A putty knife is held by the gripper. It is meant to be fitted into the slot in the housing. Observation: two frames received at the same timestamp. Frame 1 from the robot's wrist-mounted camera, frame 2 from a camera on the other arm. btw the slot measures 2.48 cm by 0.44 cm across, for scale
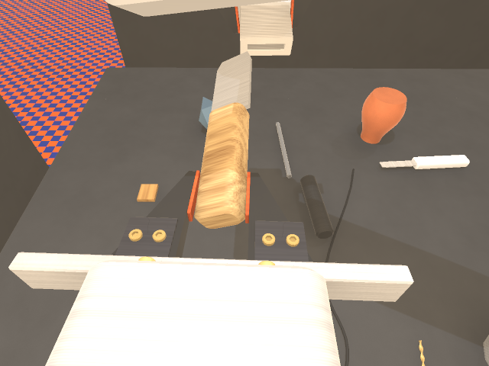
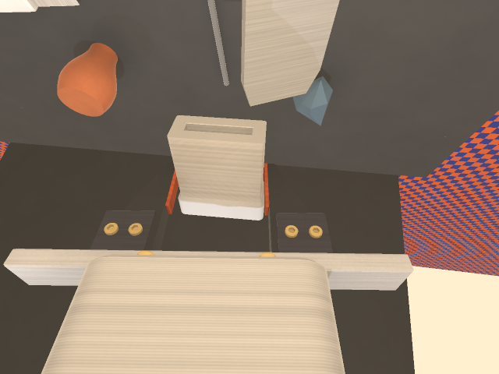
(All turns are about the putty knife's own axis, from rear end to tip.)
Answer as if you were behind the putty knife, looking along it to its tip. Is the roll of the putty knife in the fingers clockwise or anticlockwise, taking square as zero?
anticlockwise

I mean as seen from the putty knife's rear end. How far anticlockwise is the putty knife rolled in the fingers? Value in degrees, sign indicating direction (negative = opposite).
26

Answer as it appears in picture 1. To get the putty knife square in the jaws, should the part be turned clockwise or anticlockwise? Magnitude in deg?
clockwise, 26°

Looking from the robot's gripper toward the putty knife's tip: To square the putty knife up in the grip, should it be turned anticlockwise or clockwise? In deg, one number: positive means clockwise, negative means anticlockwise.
26
